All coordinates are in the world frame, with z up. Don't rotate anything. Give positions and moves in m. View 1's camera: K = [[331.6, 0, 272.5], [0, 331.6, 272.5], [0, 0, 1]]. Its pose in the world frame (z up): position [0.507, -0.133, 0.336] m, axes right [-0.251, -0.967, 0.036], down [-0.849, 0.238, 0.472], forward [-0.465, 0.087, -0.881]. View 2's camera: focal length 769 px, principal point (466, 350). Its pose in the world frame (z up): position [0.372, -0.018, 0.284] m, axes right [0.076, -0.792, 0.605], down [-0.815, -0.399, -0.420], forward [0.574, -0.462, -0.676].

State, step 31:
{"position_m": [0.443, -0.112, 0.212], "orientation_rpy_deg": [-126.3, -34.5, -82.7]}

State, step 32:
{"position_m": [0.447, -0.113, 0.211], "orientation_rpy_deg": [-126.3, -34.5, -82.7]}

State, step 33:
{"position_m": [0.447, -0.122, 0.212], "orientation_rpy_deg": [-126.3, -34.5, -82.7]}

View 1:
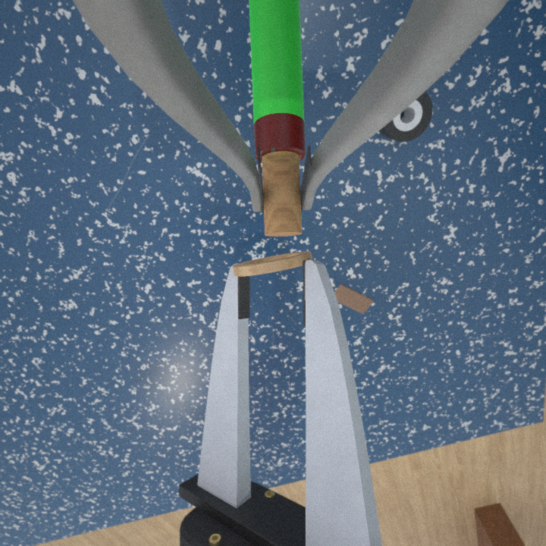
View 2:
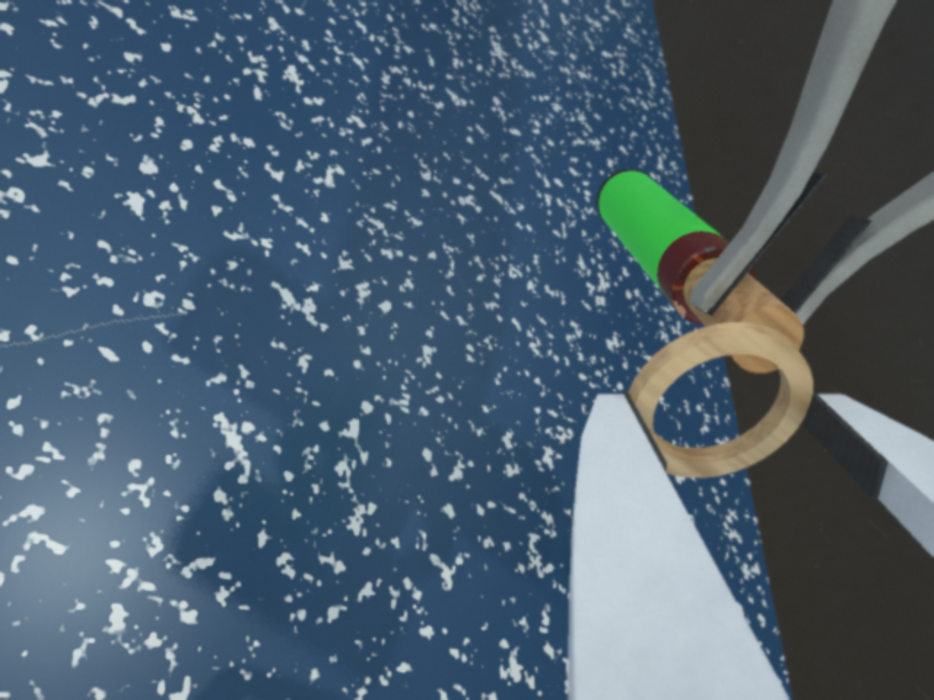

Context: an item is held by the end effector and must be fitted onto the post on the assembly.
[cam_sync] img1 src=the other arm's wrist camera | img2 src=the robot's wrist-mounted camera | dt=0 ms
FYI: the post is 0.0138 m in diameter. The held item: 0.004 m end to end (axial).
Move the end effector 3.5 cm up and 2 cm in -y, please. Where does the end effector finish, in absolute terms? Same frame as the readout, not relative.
[0.447, -0.142, 0.247]
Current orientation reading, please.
[-126.3, -34.5, -82.7]
